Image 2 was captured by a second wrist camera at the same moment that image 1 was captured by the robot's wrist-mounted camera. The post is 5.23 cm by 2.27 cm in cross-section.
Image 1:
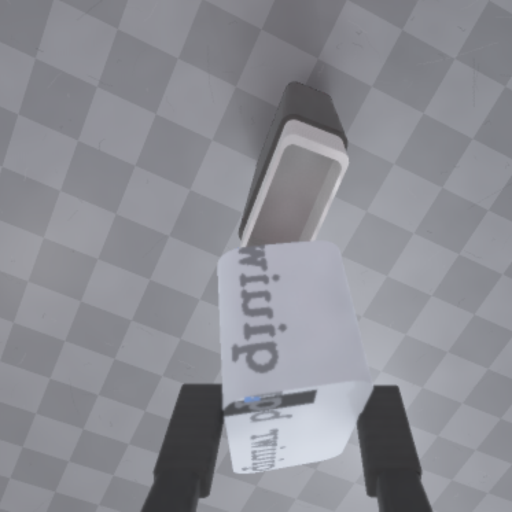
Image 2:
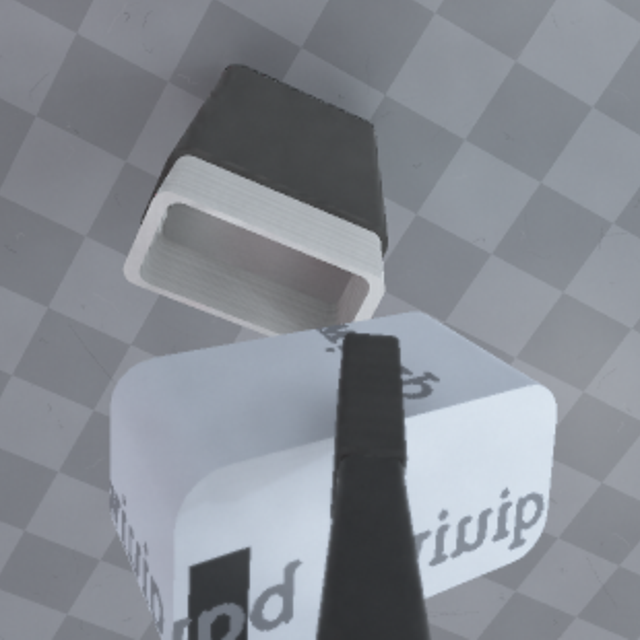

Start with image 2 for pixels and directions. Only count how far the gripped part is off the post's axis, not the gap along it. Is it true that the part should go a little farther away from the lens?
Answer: No
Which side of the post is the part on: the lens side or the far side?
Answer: the far side
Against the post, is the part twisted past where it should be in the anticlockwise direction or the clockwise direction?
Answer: anticlockwise
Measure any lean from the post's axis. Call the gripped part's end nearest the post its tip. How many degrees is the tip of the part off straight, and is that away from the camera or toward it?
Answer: 13°, away from the camera
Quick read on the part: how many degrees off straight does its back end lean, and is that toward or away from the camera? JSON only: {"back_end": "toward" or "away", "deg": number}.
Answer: {"back_end": "toward", "deg": 13}
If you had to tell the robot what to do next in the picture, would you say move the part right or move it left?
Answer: I'd say move it left.
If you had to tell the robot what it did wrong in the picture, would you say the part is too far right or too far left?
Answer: I'd say it's too far right.
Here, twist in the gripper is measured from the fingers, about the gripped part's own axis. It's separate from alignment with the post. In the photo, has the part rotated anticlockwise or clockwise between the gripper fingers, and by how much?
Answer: It has rotated 2° clockwise between the fingers.
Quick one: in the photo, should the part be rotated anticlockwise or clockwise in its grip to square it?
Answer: It should be rotated anticlockwise in its grip.
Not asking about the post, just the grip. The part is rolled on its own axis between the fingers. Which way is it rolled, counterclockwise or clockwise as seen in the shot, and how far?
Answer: Clockwise, 2°
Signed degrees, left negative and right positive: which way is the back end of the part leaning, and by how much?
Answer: +27°
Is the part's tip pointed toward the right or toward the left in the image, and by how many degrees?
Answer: Toward the left, 27°
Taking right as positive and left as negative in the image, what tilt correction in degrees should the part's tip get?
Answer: 27°
